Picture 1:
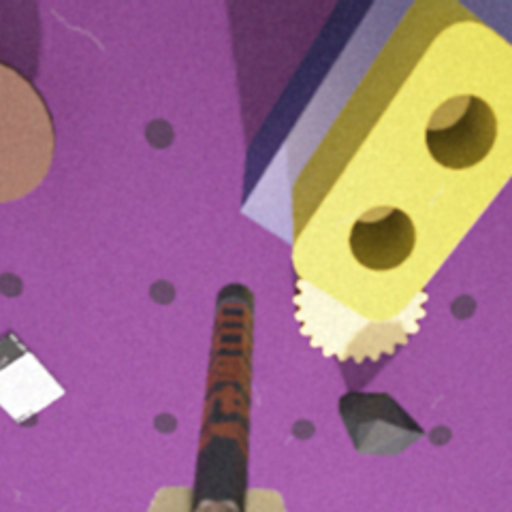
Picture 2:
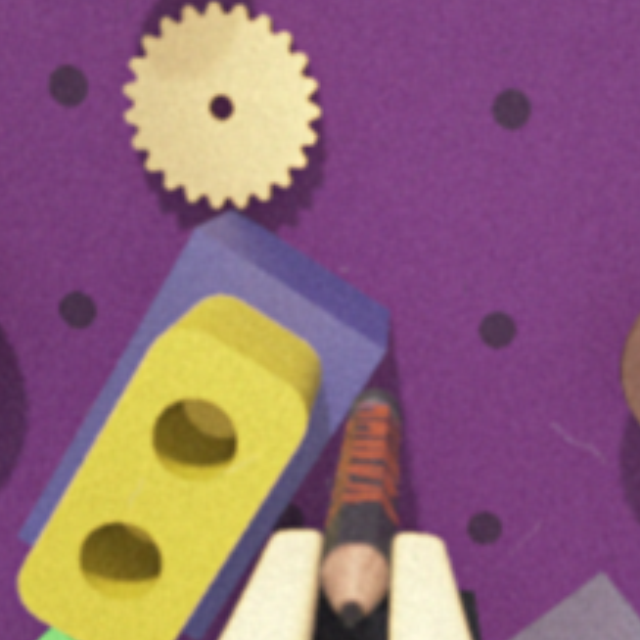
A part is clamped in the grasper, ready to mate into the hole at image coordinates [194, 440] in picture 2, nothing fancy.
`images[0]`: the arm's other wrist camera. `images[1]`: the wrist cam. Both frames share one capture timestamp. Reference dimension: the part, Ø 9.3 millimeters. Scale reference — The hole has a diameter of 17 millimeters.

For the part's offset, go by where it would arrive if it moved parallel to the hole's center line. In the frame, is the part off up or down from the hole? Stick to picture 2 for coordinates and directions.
up
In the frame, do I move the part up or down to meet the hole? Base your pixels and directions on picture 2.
down
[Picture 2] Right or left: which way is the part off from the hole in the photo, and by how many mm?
Right, 35.8 mm
